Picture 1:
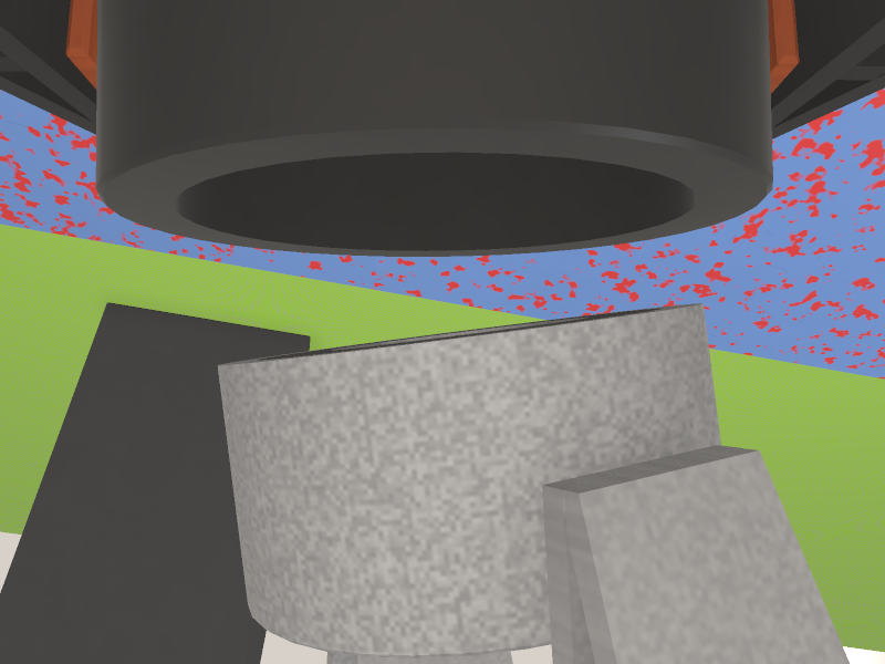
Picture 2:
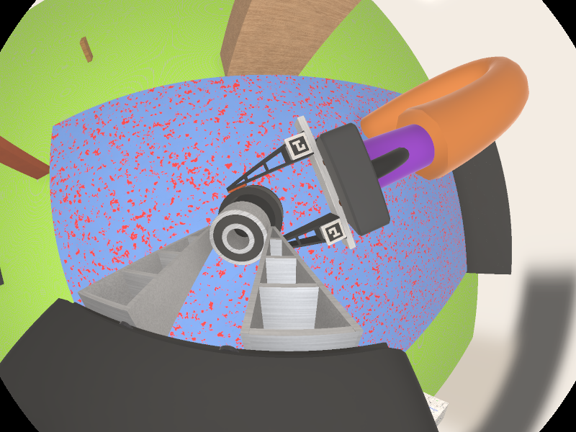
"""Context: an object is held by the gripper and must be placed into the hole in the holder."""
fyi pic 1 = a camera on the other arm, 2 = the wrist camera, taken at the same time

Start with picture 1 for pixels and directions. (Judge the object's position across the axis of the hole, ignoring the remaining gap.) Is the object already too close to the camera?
No
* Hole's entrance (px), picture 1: [436, 216]

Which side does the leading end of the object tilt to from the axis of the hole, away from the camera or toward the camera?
Toward
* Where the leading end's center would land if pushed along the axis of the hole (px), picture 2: [246, 224]
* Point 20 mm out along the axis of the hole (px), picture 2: [243, 228]
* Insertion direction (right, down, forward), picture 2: [0.00, -0.21, 0.98]
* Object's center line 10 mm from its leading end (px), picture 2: [240, 233]
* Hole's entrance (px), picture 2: [249, 220]
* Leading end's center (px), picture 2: [243, 227]
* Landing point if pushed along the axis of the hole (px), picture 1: [457, 223]
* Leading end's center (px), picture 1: [459, 333]

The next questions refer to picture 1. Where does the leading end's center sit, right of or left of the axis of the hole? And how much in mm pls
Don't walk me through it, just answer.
1.7 mm right

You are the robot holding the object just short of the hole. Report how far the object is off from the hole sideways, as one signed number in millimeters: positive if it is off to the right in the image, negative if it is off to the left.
+1.7 mm
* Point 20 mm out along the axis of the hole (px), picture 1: [439, 471]

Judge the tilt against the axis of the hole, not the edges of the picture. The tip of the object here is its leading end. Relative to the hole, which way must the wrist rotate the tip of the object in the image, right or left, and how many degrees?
Right, 7 degrees

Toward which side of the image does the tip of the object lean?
Left

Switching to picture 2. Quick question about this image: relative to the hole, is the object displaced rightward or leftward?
It's displaced leftward.

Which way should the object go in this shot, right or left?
It should go right.

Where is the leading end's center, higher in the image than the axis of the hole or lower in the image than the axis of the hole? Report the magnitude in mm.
2.9 mm lower

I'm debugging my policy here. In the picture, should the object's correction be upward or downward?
Upward
